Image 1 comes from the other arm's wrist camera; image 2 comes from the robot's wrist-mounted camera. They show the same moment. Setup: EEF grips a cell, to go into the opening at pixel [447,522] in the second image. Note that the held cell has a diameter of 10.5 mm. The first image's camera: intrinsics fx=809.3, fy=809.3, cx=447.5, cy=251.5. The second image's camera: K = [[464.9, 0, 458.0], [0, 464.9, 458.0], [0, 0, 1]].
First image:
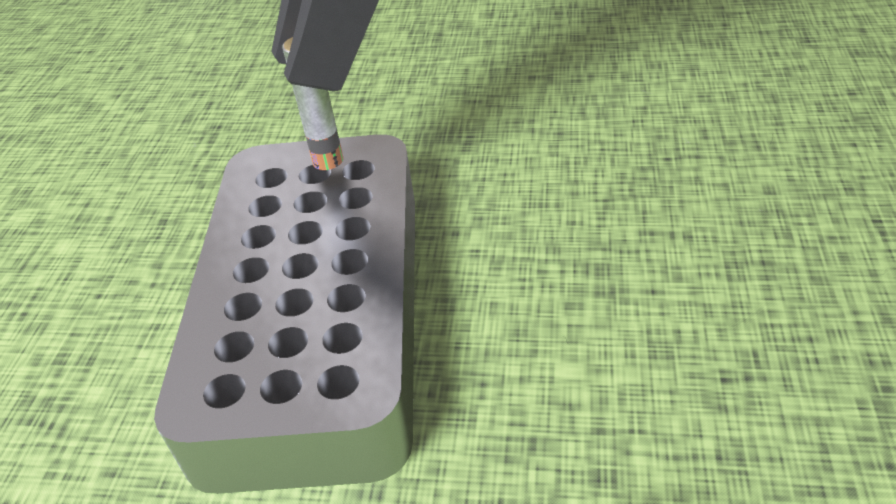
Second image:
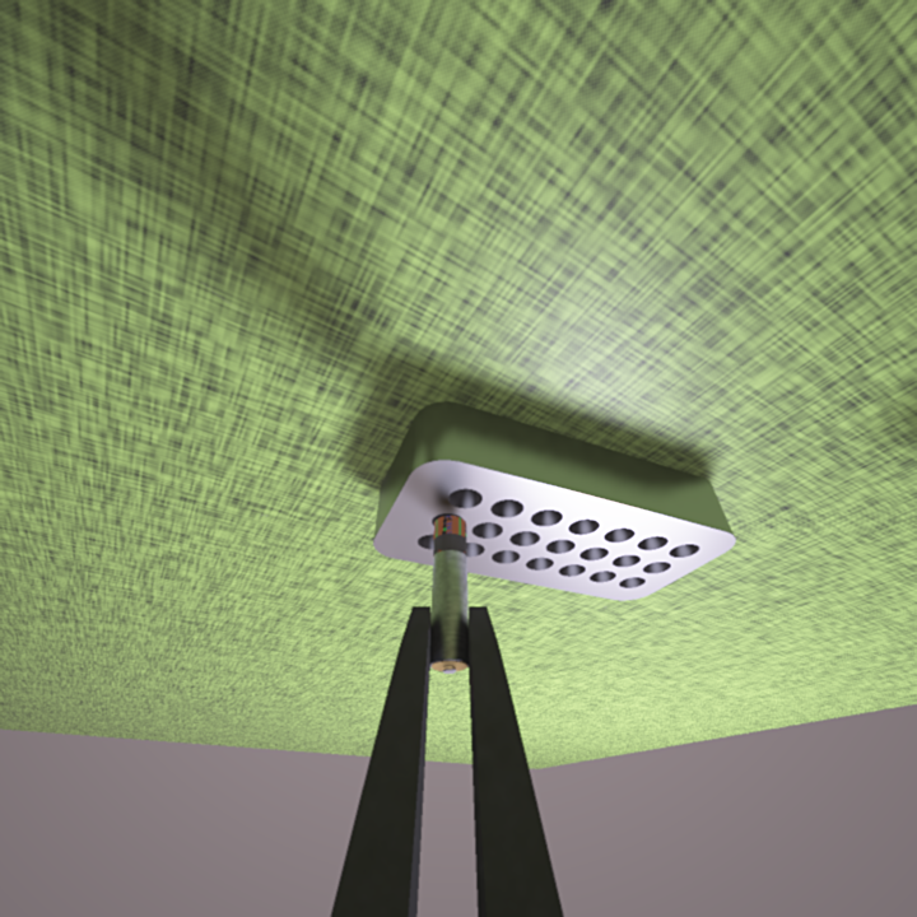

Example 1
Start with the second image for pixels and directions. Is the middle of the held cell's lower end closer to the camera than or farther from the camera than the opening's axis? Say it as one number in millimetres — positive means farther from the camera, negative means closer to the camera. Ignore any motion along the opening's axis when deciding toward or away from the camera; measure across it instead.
-5
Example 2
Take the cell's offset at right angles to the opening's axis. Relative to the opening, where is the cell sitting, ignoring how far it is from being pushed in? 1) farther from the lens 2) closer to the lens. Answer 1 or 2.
2
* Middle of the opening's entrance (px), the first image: (314, 173)
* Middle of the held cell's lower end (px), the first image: (328, 161)
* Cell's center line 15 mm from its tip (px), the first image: (319, 123)
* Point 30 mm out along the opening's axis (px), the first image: (294, 98)
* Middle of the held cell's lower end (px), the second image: (450, 523)
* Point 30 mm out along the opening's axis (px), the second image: (446, 608)
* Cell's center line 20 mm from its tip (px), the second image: (449, 581)
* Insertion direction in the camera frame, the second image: [0.00, -0.77, 0.64]
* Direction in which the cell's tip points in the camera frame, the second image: [0.00, -0.77, 0.64]
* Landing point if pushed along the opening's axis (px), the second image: (450, 513)
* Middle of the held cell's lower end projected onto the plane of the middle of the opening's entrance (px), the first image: (330, 170)
